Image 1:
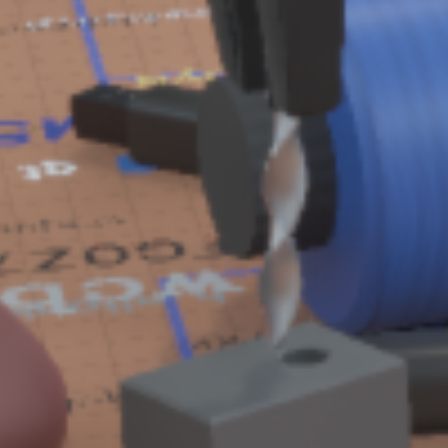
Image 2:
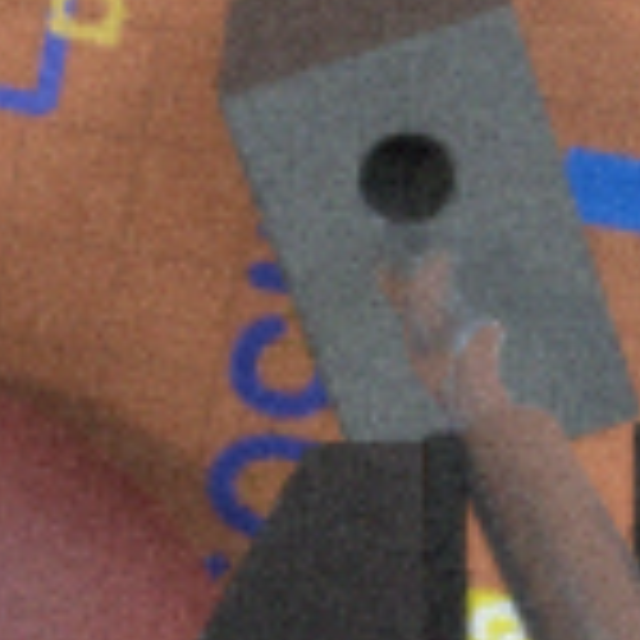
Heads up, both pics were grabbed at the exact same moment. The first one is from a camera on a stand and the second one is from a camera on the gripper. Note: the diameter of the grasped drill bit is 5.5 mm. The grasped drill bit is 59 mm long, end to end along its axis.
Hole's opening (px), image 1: (303, 355)
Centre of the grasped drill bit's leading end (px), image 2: (411, 249)
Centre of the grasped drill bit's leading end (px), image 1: (276, 339)
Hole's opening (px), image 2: (407, 181)
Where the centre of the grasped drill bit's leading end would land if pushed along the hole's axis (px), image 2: (409, 233)

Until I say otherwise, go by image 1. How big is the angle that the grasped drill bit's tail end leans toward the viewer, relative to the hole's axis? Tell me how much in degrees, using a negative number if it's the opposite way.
4.0

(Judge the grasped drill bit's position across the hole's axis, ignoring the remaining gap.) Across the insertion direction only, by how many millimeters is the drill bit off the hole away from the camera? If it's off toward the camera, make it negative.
-1.2 mm

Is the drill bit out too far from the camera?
No
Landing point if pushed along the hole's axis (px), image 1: (277, 360)

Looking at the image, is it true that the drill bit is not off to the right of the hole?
Yes

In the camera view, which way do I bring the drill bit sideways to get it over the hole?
To the right
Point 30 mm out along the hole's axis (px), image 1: (292, 126)
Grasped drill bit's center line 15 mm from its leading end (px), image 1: (281, 228)
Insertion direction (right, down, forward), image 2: [-0.08, -0.26, 0.96]

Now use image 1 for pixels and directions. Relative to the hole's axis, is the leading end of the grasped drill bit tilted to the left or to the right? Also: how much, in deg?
Left, 5.1°

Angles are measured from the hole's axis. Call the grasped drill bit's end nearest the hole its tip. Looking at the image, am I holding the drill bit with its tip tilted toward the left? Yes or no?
Yes
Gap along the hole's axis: 2.7 mm
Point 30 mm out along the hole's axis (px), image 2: (439, 385)
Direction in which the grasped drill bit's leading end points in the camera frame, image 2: [-0.17, -0.20, 0.97]
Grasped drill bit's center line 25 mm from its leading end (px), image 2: (483, 398)

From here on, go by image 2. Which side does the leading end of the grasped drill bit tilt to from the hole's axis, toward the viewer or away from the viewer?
Away

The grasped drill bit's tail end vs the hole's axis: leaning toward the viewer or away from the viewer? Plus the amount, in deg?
Toward, 2.8°
